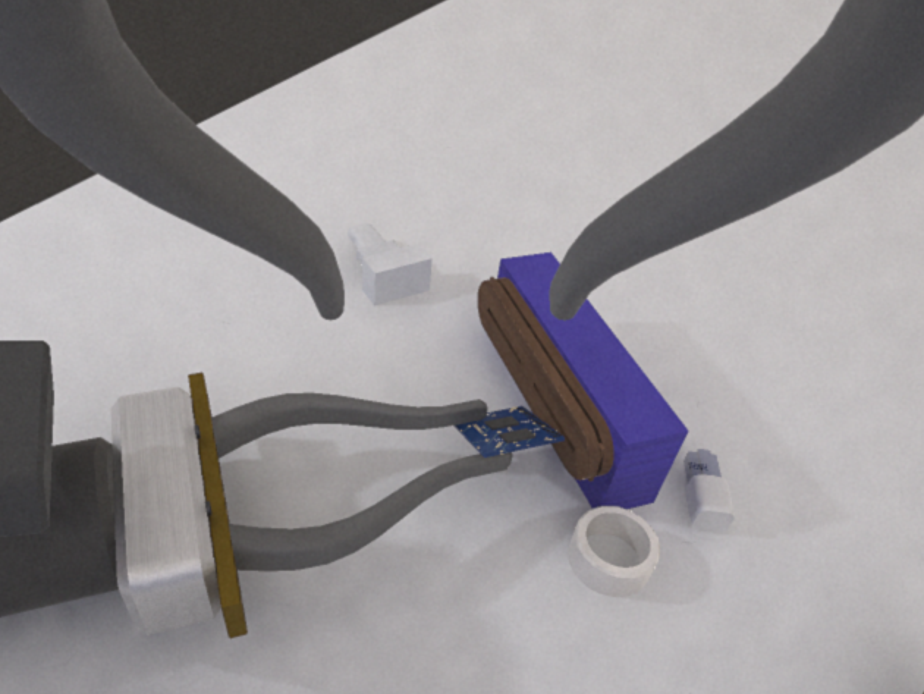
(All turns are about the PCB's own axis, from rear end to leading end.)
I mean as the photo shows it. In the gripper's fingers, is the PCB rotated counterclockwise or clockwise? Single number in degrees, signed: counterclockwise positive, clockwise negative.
+26
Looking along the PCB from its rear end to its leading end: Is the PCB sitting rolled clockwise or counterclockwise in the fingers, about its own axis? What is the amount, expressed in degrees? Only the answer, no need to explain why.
26 degrees counterclockwise
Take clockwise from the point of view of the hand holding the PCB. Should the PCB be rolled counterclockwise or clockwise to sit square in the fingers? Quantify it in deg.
26 degrees clockwise
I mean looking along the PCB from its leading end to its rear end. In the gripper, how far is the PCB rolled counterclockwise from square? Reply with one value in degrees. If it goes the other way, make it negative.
-26
